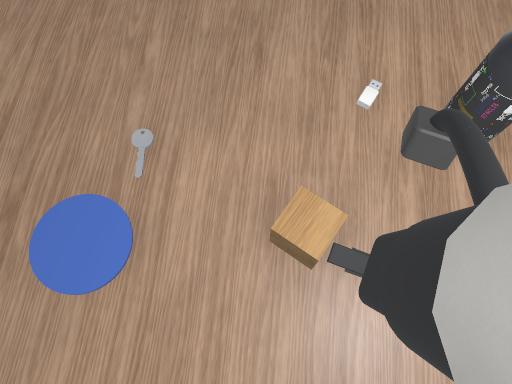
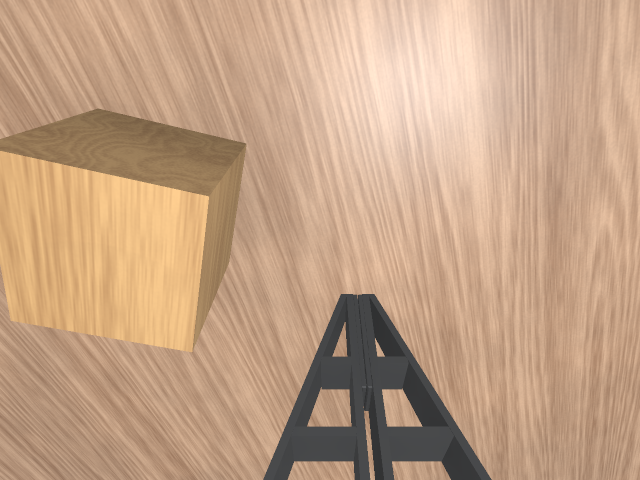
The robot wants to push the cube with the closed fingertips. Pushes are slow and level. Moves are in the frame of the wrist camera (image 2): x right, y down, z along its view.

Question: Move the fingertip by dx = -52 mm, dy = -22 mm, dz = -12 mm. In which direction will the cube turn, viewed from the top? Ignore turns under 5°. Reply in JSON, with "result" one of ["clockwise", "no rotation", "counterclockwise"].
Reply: {"result": "counterclockwise"}

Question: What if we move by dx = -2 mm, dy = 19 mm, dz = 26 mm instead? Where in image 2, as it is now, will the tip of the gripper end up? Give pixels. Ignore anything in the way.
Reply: (342, 346)

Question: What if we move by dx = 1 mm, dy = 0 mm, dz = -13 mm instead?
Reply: (365, 316)

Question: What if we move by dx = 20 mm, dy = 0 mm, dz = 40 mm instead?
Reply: (397, 289)

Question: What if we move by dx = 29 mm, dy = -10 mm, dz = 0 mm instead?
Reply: (457, 272)
